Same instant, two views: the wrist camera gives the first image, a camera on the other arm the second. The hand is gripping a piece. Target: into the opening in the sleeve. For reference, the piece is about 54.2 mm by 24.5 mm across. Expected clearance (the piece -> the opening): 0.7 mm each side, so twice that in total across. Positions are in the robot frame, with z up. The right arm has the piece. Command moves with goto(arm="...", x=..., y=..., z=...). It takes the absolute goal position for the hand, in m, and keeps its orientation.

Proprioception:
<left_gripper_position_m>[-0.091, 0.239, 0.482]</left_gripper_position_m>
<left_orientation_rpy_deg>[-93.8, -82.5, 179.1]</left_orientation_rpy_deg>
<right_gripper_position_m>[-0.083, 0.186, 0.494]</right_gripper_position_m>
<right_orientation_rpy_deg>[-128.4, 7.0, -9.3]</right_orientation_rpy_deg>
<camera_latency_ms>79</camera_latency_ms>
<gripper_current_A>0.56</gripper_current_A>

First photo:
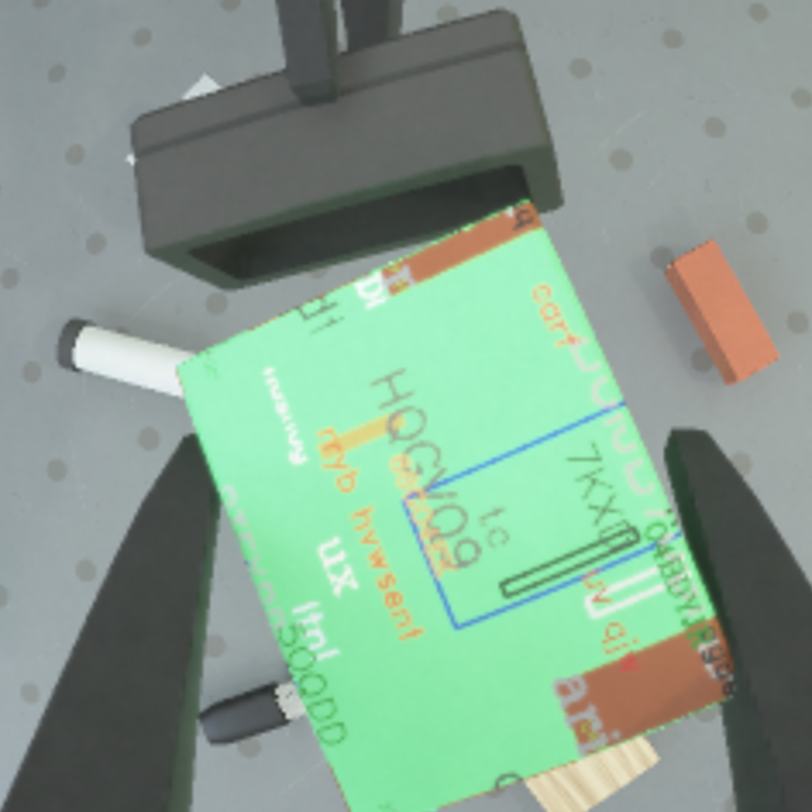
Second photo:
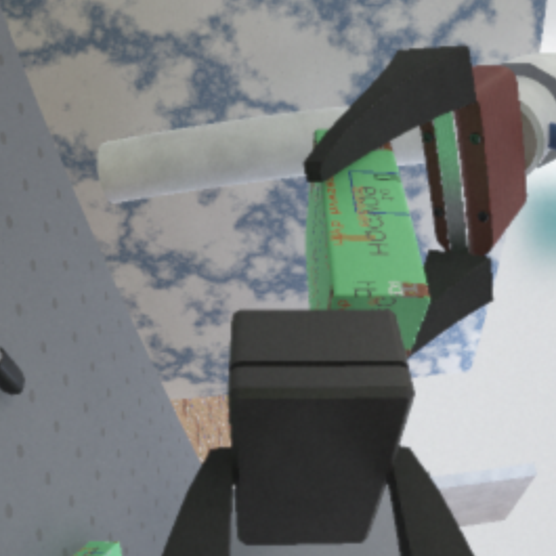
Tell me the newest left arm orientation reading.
[-93.8, -82.5, 179.1]
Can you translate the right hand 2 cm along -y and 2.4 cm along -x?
goto(arm="right", x=-0.107, y=0.166, z=0.494)
